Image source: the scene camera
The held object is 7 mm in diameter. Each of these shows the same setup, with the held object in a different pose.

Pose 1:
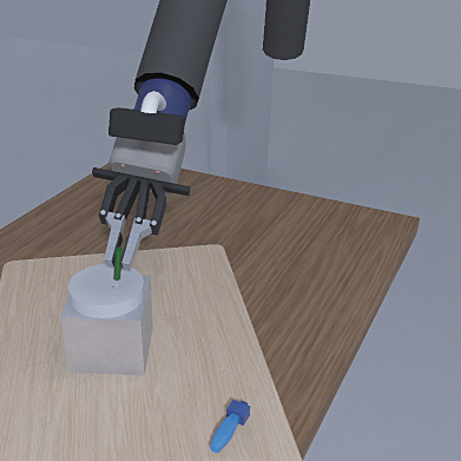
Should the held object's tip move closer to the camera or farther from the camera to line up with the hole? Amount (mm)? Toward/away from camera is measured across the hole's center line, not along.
farther, 7.3 mm
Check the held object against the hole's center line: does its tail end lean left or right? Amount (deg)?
right, 8°
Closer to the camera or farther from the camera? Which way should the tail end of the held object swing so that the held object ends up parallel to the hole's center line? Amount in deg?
farther, 4°
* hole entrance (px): (116, 286)

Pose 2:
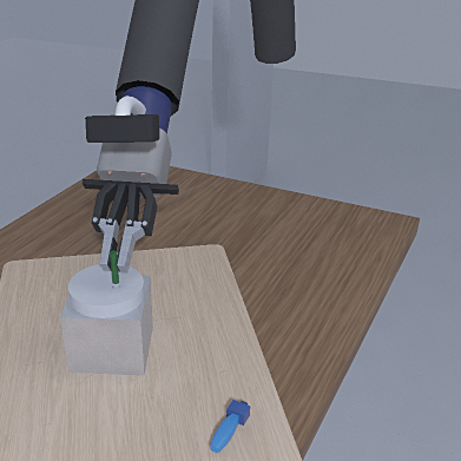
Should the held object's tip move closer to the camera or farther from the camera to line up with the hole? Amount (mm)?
0.0 mm
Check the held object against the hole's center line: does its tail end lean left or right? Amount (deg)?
0°
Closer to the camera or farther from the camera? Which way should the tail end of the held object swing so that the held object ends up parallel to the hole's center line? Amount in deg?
0°
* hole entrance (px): (116, 286)

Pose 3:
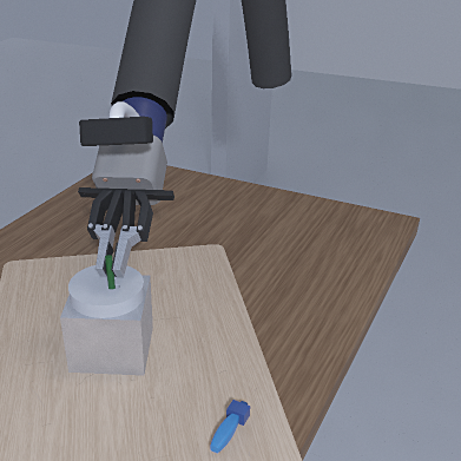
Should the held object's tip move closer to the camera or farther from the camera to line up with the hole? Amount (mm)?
farther, 6.4 mm
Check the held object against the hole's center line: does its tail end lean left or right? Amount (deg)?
left, 1°
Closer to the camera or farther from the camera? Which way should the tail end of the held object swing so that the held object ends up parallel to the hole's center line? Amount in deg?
closer, 4°
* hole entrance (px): (116, 286)

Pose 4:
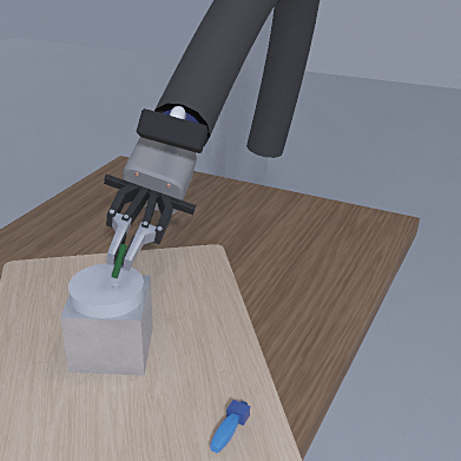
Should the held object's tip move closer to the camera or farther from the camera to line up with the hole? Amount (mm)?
farther, 1.6 mm
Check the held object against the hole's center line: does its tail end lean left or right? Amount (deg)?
right, 20°
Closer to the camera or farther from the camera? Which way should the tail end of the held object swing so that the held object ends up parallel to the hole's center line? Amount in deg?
closer, 8°
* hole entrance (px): (116, 286)

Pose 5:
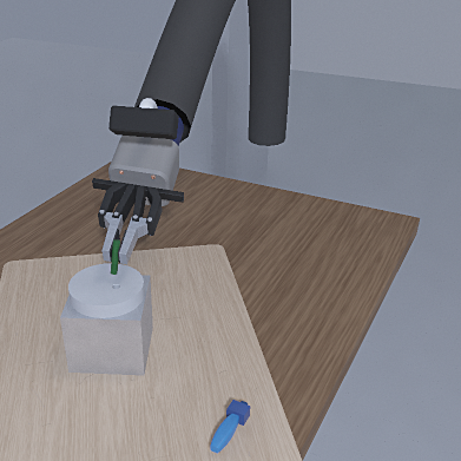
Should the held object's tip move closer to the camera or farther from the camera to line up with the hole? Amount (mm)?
closer, 10.0 mm
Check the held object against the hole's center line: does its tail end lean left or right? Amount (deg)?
right, 9°
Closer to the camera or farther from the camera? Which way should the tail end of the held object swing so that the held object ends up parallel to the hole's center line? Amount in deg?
closer, 11°
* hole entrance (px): (116, 286)

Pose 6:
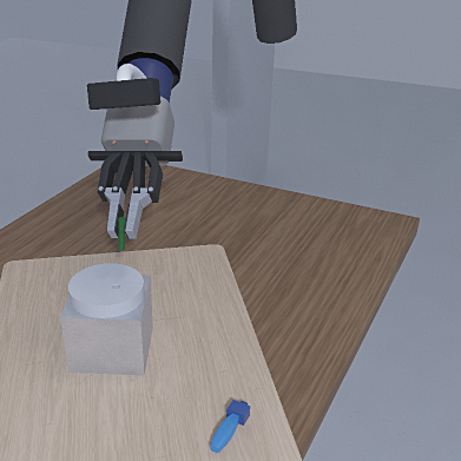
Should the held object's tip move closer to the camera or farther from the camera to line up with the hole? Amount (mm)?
closer, 26.0 mm
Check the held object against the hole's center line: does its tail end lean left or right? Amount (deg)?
right, 5°
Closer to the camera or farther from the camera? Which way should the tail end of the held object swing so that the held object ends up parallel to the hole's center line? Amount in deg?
farther, 2°
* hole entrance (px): (116, 286)
